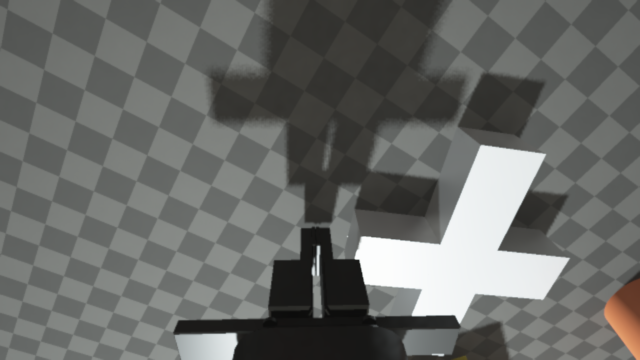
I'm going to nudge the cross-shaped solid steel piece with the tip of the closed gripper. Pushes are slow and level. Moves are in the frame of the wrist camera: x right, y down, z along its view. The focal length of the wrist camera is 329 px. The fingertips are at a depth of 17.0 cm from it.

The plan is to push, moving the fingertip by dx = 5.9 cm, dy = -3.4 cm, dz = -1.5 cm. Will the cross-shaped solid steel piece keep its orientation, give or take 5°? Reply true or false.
false

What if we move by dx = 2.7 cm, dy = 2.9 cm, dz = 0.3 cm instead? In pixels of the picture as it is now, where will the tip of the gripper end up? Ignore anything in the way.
[367, 295]
